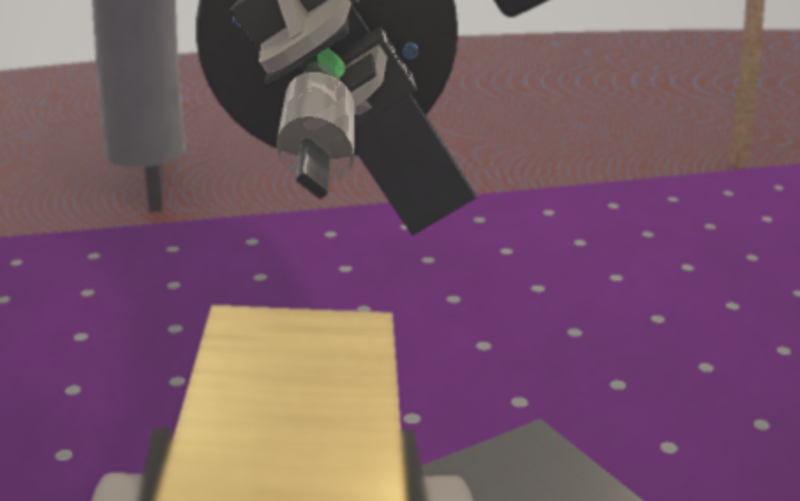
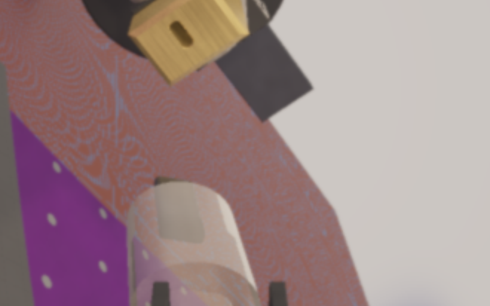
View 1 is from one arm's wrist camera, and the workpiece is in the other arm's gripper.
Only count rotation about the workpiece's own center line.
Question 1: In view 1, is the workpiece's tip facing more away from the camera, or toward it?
toward

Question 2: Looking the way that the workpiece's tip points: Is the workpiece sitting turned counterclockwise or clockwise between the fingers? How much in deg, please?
clockwise, 14°
